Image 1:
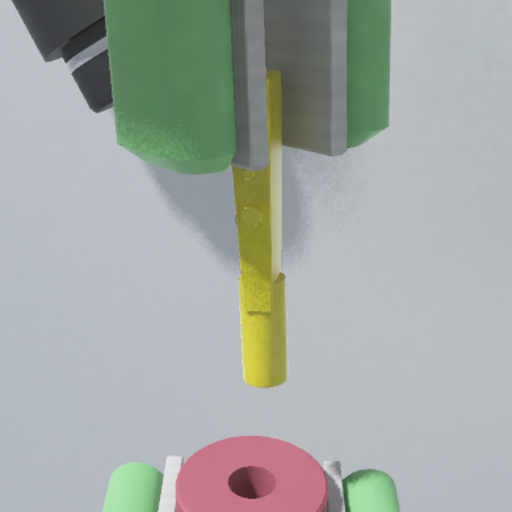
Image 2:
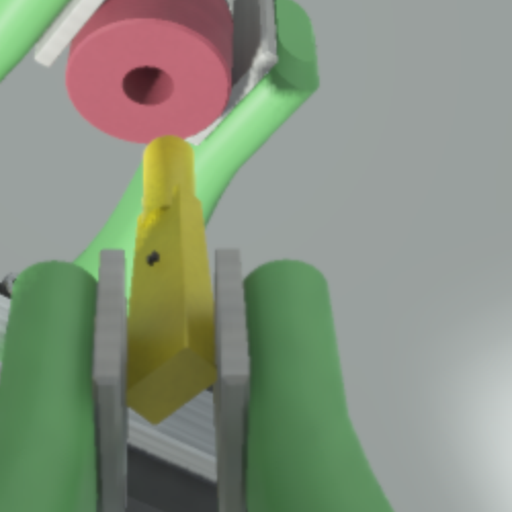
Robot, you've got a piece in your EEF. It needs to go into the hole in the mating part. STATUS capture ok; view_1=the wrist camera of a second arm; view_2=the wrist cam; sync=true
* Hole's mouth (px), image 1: (252, 482)
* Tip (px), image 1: (265, 378)
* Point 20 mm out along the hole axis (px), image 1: (253, 348)
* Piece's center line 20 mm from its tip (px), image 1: (259, 216)
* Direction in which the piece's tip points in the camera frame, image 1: [0.04, 0.92, 0.38]
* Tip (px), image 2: (169, 155)
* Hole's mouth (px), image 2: (148, 85)
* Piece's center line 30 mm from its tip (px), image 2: (170, 345)
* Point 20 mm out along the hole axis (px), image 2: (135, 212)
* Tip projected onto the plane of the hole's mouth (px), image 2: (175, 73)
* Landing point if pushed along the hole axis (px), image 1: (263, 464)
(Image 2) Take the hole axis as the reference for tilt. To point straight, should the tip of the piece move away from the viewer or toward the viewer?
toward
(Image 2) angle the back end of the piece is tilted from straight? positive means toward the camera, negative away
+10°
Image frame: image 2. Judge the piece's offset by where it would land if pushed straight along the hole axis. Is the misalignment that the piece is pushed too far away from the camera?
No
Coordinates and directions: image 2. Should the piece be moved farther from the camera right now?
Yes
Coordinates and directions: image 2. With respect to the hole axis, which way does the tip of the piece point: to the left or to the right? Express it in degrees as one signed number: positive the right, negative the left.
-2
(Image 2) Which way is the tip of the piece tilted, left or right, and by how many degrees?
Left, 2 degrees
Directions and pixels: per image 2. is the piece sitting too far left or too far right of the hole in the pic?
too far right
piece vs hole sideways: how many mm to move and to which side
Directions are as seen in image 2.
3.0 mm, left
